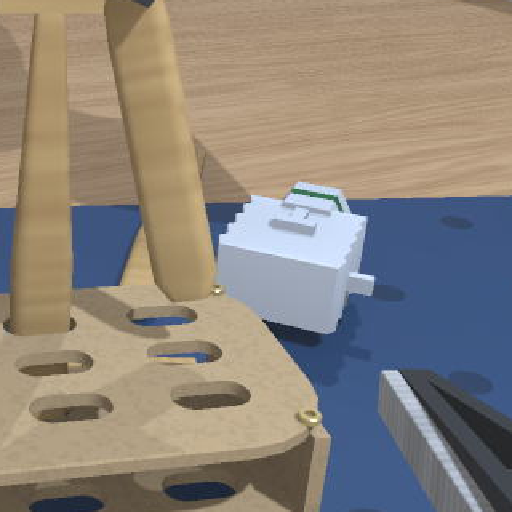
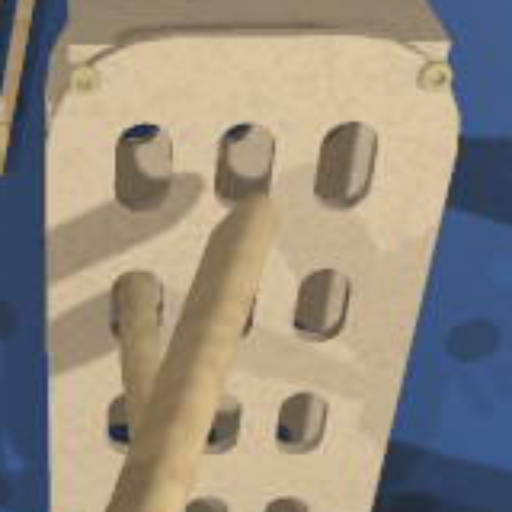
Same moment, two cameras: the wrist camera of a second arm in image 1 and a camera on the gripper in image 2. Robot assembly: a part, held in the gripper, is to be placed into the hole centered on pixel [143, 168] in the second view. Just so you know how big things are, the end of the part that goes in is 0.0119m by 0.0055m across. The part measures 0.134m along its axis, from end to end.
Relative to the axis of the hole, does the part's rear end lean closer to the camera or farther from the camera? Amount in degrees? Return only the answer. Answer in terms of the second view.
Farther, 6°

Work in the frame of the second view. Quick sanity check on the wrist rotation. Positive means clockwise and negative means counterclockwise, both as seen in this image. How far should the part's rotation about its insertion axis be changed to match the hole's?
-31°
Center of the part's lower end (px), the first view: (189, 299)
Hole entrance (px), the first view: (162, 315)
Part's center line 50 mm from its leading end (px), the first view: (137, 27)
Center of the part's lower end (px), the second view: (250, 208)
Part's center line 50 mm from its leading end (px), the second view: (145, 505)
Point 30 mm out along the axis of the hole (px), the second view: (157, 294)
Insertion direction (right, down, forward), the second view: [0.02, -0.64, 0.77]
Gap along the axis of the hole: 11.0 mm
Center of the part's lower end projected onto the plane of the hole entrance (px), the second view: (241, 166)
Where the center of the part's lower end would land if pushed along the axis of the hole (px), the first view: (184, 351)

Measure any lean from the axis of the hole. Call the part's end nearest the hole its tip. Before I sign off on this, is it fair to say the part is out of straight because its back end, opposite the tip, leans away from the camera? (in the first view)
Yes

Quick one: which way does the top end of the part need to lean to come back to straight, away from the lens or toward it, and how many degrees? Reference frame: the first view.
Toward the lens, 15°
